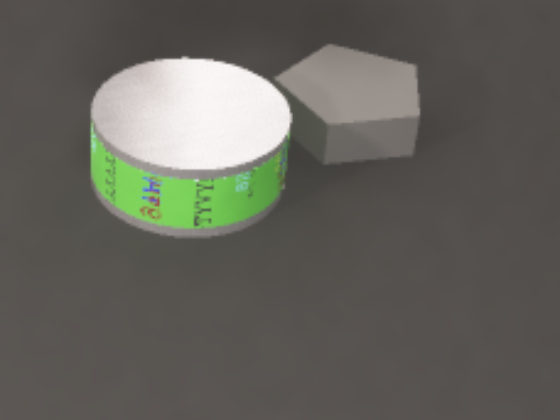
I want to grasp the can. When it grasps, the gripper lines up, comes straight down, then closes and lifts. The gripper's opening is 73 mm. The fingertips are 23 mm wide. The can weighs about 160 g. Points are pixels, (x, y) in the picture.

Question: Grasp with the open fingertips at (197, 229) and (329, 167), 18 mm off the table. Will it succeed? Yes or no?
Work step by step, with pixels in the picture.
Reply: Way in: clear.
The fingers overlap it by 17 mm from their tips.
They meet a corner or a slope.
That's too steep for friction to hold.
Answer: No
